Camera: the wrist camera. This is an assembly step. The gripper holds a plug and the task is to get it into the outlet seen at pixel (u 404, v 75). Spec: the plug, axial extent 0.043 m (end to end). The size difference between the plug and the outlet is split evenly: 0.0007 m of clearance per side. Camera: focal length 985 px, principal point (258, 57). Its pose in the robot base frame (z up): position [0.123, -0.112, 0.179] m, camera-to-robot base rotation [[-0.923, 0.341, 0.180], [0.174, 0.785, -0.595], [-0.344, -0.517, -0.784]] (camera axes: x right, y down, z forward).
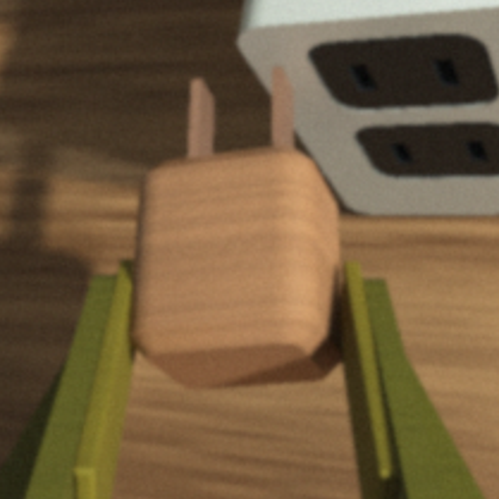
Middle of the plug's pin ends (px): (242, 81)
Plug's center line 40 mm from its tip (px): (238, 343)
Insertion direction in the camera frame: [0.14, -0.85, 0.50]
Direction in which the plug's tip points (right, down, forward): [0.00, -0.84, 0.55]
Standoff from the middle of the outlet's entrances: 2.5 mm

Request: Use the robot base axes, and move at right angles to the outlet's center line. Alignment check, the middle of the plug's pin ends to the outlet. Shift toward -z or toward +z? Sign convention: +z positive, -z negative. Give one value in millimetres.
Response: -5.0

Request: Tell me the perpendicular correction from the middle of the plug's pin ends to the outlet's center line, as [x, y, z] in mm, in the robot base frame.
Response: [-22.4, 7.7, -5.0]

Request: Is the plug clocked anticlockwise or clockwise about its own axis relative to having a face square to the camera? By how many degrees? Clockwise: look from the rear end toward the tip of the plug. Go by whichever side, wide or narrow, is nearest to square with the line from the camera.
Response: Anticlockwise, 18°

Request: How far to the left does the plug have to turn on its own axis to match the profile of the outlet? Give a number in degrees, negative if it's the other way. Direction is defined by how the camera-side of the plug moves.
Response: +4

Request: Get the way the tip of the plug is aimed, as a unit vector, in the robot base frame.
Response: [-0.19, -0.98, 0.00]

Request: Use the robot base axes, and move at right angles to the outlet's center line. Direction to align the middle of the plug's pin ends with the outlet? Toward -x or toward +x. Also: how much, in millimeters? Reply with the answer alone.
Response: -x, 22.4 mm

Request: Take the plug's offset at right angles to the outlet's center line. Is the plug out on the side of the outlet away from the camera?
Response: Yes

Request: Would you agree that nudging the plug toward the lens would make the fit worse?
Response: No

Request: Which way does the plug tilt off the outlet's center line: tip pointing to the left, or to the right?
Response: Left

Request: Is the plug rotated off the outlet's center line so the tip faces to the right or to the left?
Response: Left

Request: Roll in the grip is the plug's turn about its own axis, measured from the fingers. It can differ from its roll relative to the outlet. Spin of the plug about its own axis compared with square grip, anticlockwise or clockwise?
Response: Anticlockwise

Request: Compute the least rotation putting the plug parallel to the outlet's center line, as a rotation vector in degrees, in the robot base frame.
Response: [0, 0, -8]
